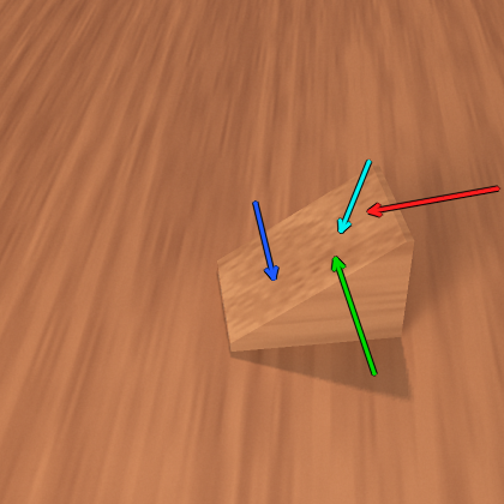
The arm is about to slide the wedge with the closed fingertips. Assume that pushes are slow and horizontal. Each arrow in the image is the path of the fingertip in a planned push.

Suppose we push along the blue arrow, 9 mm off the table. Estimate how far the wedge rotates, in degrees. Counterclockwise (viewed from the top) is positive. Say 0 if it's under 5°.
44
